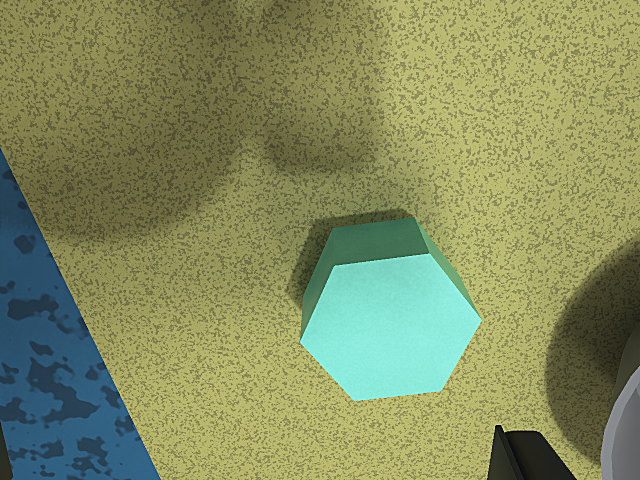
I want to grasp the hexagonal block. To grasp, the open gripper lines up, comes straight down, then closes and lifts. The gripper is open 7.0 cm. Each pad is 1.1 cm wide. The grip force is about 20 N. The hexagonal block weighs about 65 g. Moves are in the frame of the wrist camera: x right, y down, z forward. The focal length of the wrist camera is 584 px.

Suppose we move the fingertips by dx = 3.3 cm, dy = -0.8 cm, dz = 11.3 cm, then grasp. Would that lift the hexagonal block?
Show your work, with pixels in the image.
Open fingertips: (283, 305) and (489, 308)
Their height above the table: 2.0 cm
Way in: clear.
The fingers overlap it by 1.3 cm from their tips.
Width at the pads: 5.6 cm
Once gripped, the pads press on it about 10° from head-on.
Weight: about 65 g
Center of mass: (385, 306), 0.2 cm horizontally from the middle of where it's gripped
The pads can hold that.
Answer: Yes.

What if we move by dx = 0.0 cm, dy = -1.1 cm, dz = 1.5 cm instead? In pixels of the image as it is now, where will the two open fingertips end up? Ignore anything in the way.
(54, 348) and (464, 354)

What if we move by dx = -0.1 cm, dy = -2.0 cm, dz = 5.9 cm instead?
(132, 280) and (418, 284)

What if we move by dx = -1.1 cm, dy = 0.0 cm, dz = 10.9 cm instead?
(150, 330) and (361, 333)
